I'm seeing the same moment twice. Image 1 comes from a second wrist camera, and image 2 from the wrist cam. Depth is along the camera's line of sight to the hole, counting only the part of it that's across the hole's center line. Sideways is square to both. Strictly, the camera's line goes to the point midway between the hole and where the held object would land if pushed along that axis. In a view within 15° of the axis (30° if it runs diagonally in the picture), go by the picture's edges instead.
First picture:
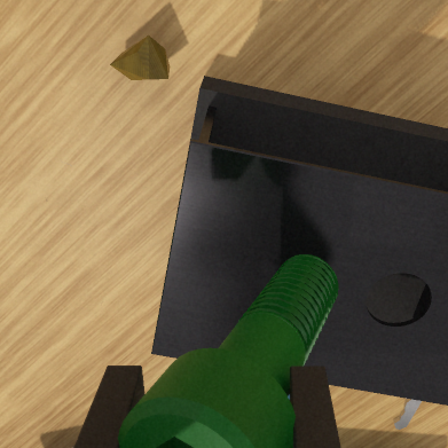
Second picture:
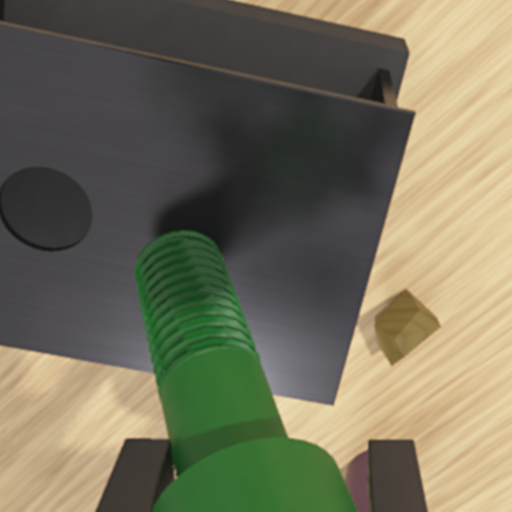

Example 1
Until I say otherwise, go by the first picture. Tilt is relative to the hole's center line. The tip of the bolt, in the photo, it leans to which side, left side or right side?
right

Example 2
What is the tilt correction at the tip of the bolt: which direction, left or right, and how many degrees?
Left, 17°

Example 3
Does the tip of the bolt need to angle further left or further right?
Further left

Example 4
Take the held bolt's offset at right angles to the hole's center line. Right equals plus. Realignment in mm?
26.4 mm

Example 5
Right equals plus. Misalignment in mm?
-26.4 mm

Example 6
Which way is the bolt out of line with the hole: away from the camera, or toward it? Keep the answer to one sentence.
It is out of line toward the camera.

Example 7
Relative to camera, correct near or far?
Far

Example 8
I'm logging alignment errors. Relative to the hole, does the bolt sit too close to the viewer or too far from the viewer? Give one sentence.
It sits too close to the viewer.

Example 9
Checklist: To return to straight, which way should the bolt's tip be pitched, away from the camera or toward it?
The tip should be pitched 13° toward the camera.

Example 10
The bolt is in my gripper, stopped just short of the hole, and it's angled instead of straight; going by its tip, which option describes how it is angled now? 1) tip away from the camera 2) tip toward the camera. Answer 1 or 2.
1

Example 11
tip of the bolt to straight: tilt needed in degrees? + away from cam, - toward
-13°
